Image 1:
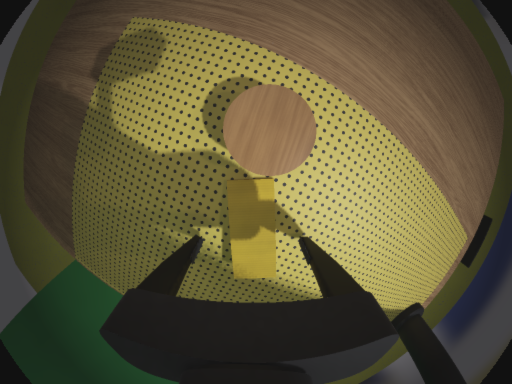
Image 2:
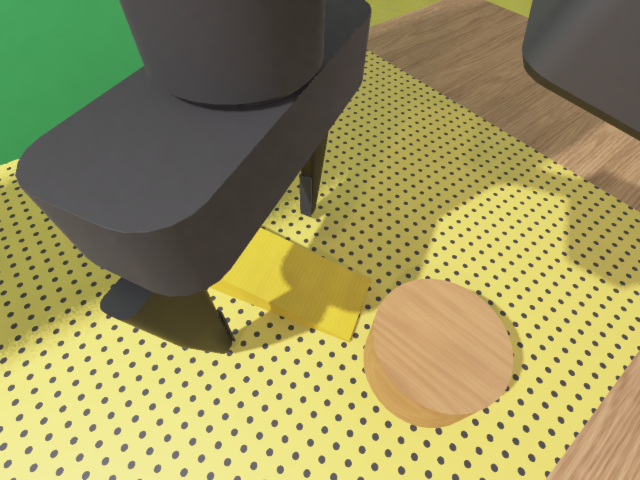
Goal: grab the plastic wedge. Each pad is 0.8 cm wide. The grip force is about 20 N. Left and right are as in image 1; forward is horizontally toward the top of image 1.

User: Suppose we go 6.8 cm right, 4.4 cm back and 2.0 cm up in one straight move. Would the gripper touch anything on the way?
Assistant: Yes.
